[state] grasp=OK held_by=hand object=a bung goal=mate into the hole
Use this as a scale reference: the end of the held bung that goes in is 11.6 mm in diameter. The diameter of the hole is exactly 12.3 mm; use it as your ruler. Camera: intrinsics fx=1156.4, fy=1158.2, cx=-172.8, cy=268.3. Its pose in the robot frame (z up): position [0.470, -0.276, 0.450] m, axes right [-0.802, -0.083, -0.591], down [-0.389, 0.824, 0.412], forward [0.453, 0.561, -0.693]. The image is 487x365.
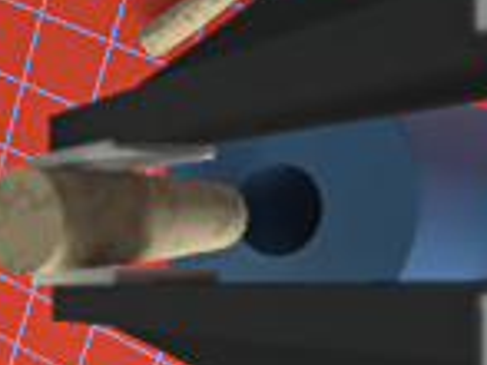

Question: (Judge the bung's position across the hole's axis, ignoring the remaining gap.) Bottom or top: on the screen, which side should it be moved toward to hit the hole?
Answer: top
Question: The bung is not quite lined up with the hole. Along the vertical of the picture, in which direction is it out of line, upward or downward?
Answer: Downward
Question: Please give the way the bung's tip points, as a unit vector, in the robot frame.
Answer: [-0.32, 0.26, -0.91]
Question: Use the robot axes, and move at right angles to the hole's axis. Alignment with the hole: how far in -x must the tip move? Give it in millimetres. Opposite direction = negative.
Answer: +7.1
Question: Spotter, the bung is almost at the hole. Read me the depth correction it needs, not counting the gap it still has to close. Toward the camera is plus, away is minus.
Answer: +8.3 mm
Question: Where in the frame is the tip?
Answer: (216, 215)
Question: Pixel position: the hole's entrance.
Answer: (276, 210)
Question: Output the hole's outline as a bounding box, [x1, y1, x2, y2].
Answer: [233, 162, 322, 257]
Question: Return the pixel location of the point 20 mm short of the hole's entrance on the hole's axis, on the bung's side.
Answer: (192, 205)
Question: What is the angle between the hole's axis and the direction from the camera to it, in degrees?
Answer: 28
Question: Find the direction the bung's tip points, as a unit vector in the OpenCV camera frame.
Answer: [0.77, -0.04, 0.63]
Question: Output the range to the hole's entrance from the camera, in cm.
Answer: 16.2 cm
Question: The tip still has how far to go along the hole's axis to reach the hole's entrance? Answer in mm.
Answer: 0.4 mm
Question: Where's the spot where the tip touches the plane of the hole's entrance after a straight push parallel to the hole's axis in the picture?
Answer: (218, 215)
